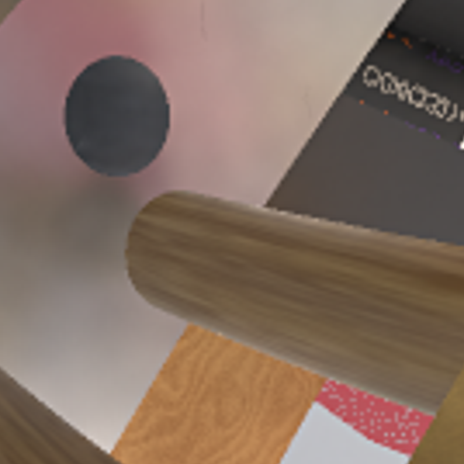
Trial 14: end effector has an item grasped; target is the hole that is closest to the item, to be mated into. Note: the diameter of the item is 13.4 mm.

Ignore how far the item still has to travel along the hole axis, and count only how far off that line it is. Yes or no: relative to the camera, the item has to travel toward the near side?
Yes

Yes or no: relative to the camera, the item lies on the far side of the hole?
Yes

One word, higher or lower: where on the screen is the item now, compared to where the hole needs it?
lower

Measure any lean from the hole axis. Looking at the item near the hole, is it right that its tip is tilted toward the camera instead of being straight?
Yes

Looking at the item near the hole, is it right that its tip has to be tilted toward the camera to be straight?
No
